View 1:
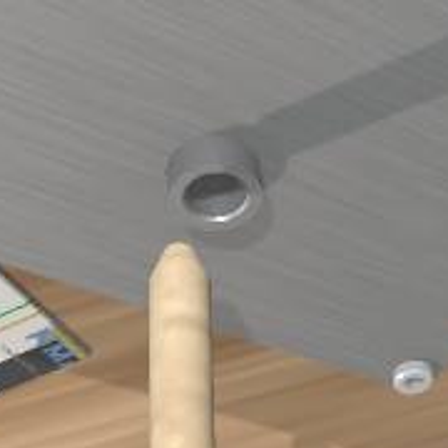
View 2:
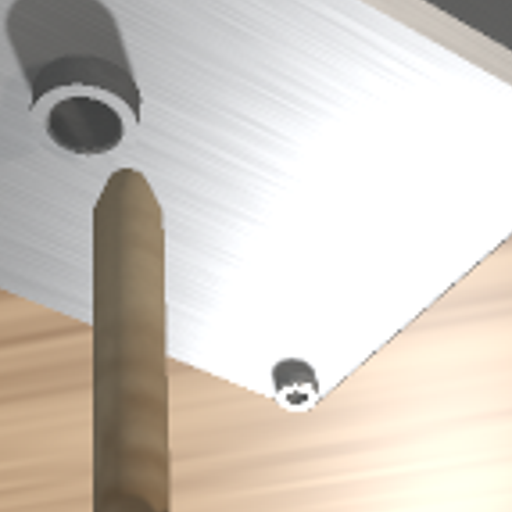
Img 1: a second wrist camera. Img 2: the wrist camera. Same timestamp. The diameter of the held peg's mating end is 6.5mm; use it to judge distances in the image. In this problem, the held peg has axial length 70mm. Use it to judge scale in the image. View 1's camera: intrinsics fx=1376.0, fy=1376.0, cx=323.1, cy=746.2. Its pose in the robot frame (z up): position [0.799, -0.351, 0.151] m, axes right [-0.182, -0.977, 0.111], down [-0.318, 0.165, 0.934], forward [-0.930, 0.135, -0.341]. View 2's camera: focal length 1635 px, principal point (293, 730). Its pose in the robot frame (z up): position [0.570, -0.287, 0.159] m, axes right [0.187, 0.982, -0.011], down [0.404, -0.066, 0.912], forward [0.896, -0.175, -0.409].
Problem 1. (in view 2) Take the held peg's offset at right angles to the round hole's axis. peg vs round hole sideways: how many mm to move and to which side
4.4 mm, left
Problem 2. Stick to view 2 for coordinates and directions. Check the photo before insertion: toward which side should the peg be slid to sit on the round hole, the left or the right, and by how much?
The left, 4.4 mm
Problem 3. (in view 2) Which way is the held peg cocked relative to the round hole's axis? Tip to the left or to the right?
left
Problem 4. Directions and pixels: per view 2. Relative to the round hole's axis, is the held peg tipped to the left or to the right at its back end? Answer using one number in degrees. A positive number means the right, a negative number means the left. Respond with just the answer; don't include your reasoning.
+4
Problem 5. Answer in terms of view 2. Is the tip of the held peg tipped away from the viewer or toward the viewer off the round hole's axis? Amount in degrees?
1 deg toward
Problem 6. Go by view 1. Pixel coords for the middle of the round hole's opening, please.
(215, 197)
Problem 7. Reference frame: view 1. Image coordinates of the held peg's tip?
(179, 254)
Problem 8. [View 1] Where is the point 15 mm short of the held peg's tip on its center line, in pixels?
(181, 370)
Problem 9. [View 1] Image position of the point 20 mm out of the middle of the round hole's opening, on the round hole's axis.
(232, 352)
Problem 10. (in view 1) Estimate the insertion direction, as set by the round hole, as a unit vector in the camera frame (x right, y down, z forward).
[-0.11, -0.93, 0.34]
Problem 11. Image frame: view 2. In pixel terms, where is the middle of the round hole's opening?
(84, 126)
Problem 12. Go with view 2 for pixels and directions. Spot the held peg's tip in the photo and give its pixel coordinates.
(127, 181)
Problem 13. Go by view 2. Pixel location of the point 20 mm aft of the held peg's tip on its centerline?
(130, 364)
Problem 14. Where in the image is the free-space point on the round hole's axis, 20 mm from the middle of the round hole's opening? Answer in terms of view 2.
(70, 297)
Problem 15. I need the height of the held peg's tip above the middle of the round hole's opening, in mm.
6.9
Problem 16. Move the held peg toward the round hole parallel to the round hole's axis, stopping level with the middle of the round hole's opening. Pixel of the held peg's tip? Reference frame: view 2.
(131, 124)
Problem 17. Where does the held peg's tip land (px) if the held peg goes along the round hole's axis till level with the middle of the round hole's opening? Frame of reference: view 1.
(175, 202)
